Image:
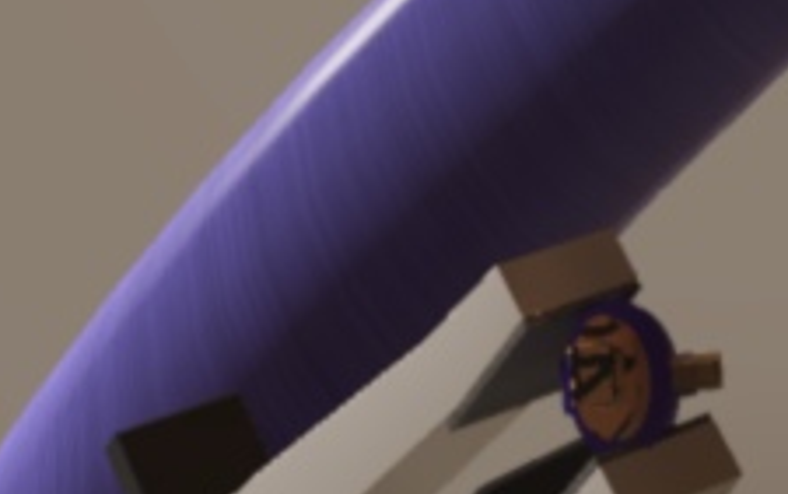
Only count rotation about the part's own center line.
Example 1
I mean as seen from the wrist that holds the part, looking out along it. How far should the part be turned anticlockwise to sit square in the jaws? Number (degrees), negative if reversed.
-24

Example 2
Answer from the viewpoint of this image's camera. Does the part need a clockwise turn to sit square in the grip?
no
